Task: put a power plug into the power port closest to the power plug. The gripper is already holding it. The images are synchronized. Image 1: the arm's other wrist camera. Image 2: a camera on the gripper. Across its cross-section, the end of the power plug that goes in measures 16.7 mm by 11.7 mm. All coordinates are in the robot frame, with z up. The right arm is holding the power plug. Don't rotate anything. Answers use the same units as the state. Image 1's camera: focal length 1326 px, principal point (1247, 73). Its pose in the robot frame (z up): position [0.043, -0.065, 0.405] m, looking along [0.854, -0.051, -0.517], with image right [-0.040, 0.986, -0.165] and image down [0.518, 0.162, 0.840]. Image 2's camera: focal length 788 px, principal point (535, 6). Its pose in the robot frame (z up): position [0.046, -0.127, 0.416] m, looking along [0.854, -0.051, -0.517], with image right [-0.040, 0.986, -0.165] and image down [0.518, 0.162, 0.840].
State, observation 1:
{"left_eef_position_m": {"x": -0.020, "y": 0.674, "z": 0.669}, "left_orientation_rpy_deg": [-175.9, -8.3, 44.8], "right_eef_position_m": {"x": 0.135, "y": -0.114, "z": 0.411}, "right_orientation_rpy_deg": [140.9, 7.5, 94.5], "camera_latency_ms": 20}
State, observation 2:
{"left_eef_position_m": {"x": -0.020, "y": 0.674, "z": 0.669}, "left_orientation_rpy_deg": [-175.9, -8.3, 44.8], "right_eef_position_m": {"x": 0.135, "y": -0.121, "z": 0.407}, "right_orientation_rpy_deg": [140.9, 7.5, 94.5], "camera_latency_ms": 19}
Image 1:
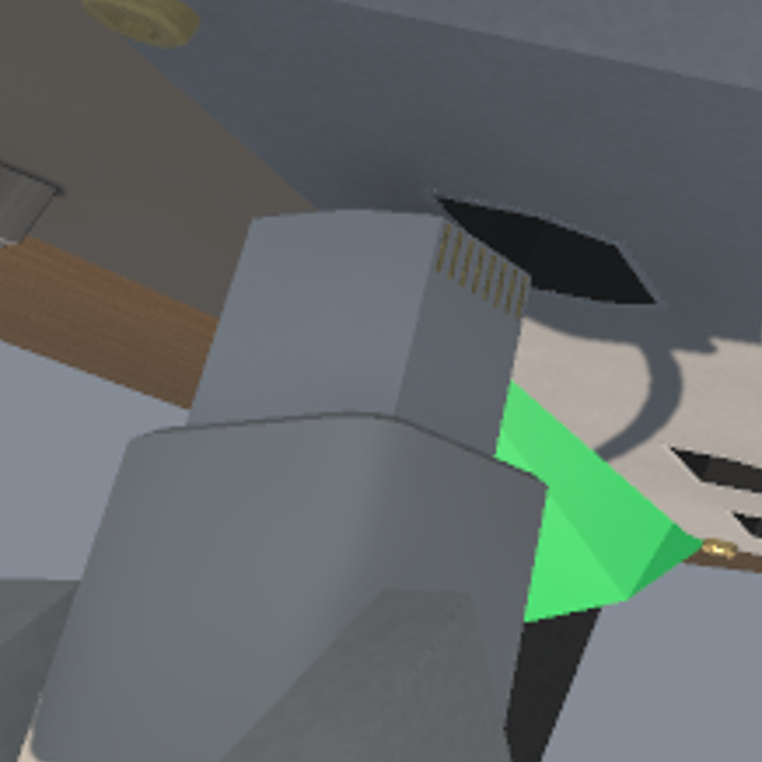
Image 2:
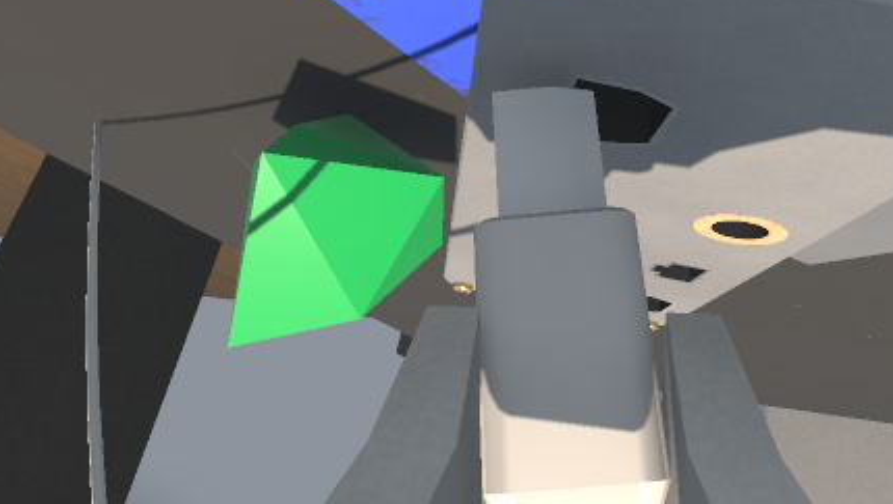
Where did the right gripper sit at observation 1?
{"x": 0.135, "y": -0.114, "z": 0.411}
